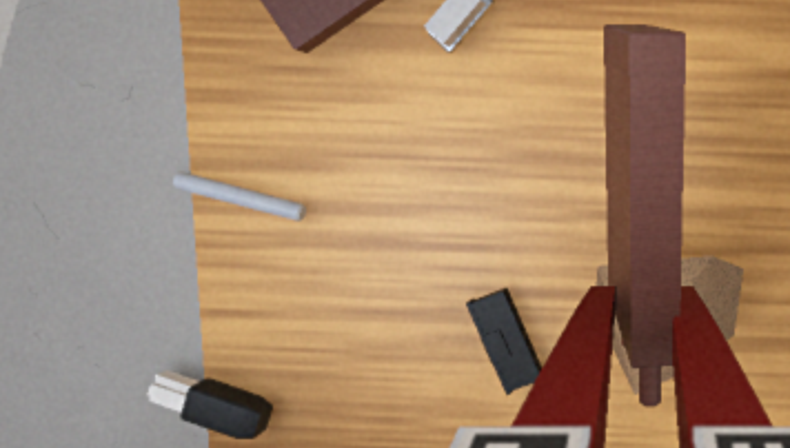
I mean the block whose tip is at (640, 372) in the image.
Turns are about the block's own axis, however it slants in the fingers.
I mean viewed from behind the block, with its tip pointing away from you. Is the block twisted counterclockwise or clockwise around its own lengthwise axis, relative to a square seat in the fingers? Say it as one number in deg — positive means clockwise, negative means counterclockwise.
-9.1
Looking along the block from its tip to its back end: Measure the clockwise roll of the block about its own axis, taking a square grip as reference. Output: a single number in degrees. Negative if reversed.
9.1
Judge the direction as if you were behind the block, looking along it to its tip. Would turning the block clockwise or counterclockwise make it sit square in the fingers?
Clockwise
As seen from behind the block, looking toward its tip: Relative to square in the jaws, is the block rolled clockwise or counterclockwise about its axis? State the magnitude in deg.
9.1° counterclockwise
